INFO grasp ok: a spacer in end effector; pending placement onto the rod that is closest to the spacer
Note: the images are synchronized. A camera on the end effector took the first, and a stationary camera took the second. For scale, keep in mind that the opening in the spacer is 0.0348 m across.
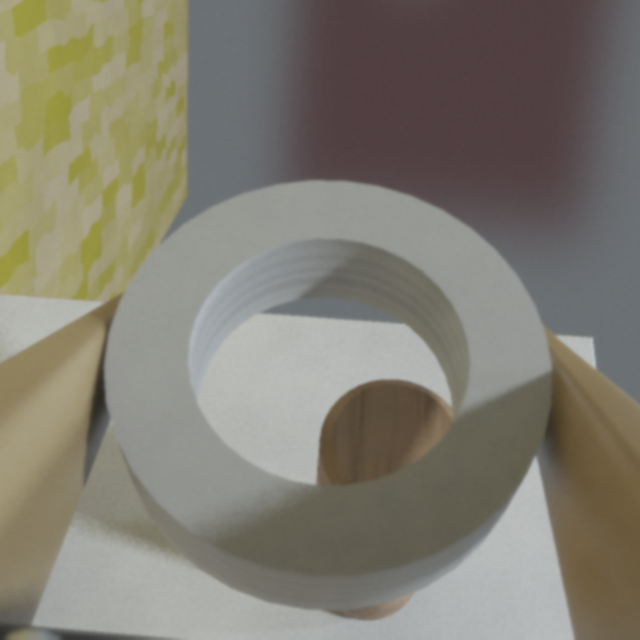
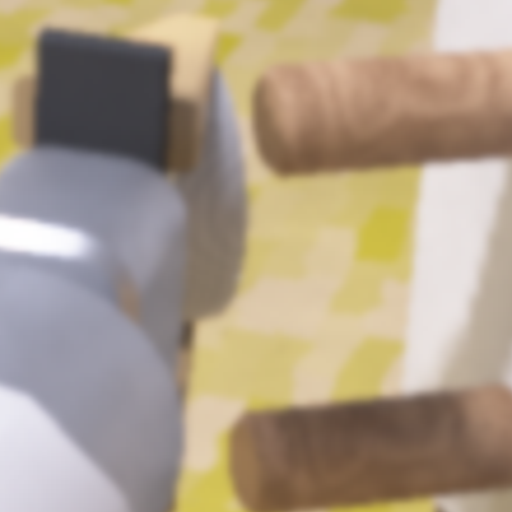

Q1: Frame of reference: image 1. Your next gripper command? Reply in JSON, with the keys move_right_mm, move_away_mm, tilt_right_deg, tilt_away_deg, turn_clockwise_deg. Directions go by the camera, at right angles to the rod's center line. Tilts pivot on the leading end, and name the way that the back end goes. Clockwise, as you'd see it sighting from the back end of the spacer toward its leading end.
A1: {"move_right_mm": 10.7, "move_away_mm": 3.0, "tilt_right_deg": 0, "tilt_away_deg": 0, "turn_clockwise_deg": 0}
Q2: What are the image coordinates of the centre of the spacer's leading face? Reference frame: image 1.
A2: [325, 403]
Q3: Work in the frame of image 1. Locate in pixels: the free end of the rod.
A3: [395, 440]
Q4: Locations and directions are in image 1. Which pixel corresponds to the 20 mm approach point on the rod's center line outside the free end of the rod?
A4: [410, 377]
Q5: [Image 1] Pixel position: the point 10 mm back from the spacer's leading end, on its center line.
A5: [328, 368]
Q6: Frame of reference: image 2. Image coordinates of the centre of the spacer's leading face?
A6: [200, 181]
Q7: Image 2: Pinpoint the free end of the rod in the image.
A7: [267, 122]
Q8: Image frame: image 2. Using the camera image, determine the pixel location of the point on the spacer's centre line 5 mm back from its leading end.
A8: [177, 183]
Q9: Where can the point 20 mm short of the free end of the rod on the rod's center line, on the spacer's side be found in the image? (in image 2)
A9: [172, 129]
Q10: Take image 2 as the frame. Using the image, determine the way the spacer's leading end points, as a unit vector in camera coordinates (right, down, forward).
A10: [0.95, -0.07, 0.29]
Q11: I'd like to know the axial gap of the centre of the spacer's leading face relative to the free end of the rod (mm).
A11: 14 mm
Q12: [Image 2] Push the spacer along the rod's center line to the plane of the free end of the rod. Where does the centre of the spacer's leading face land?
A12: [266, 175]
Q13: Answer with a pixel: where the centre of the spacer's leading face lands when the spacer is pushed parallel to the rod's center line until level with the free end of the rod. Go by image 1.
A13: [322, 445]
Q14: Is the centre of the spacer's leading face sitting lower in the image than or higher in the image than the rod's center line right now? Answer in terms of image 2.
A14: Lower
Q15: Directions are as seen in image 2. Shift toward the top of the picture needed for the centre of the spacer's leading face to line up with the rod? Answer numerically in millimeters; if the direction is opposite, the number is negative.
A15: +11
